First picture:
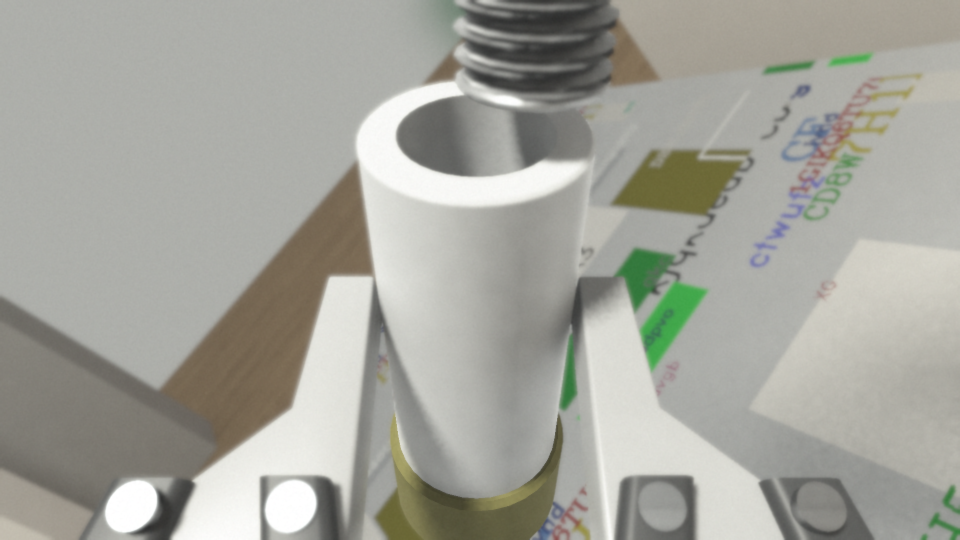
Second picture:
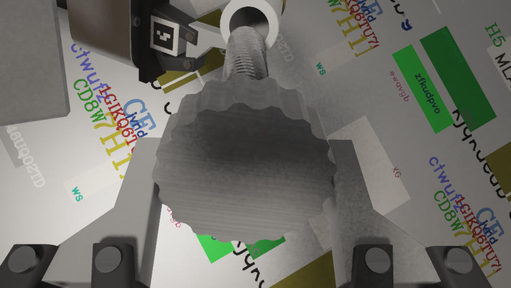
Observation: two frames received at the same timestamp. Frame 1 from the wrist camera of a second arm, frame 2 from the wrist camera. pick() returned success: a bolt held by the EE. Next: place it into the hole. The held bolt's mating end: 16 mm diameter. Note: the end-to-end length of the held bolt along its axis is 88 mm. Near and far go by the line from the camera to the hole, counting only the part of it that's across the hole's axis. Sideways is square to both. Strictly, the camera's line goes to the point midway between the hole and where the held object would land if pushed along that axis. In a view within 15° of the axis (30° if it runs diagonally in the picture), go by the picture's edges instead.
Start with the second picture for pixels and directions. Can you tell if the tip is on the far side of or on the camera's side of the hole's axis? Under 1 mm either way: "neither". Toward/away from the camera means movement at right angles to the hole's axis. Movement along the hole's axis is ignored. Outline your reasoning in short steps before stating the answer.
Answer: The second picture: tip at [245, 44], hole at [249, 27]
The first picture: tip at [532, 85], hole at [476, 132]
Let g be the gap along the axis, d the offset away from the second picture's camera, and s the offset to the right in the second picture
s ≈ 1.4 mm
In the second picture it looks 6.7 mm out along the axis: 0.28 g + 0.96 d - 0.02 s = 6.7
In the first picture it looks 4.6 mm out along the axis: 0.87 g - 0.1 d + 0.49 s = 4.6
Solving: g = 5.1 mm, d = 5.5 mm
=> Far side
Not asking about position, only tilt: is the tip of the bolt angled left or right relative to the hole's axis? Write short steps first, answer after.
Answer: Tip at [245, 44]
50 mm back along its center line: [245, 99]
If it were straight, that would be at [225, 96]
The difference has a component of 20.1 px right
At about 3.34 px/mm, that's 20.1 / 3.34 = 6.0 mm
Its back end leans asin(6.0 / 50) = 7° that way, so its tip points left
=> Left
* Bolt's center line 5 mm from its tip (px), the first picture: [535, 34]
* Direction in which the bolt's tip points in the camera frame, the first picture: [0.00, 0.82, 0.57]
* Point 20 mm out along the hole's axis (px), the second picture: [242, 42]
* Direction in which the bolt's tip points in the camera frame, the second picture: [-0.02, -0.57, 0.82]
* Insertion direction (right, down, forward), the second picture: [0.10, -0.55, 0.83]
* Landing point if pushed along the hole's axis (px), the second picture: [247, 40]
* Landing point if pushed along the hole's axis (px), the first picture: [529, 130]
